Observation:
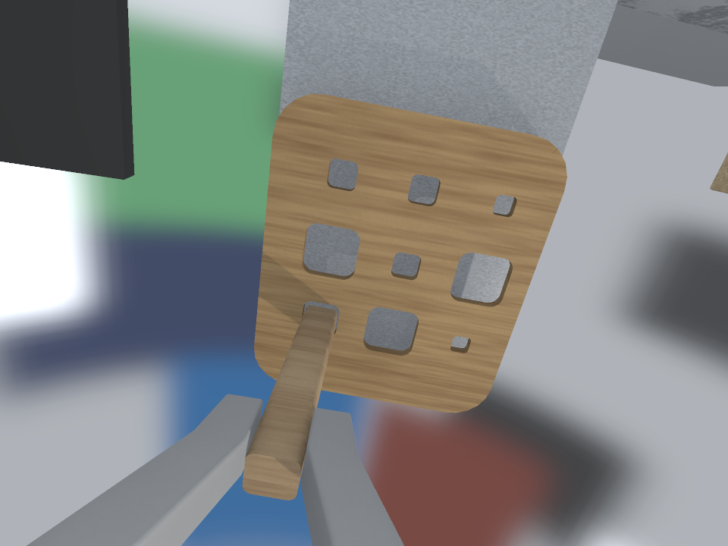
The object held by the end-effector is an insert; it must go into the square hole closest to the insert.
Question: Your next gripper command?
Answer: It's lined up and straight, so slide it straight in.
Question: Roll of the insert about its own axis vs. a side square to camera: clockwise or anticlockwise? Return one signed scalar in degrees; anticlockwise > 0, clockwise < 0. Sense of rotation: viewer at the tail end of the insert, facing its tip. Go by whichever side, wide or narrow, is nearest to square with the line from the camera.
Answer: 7
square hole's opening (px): (320, 319)
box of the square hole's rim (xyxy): [300, 299, 340, 337]
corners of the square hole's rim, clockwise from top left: (304, 299), (340, 306), (335, 337), (300, 331)
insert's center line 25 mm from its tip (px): (308, 356)
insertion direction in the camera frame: [0.05, -0.37, 0.93]
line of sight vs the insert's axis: 30°
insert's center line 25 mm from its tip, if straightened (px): (308, 356)
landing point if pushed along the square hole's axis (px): (320, 319)
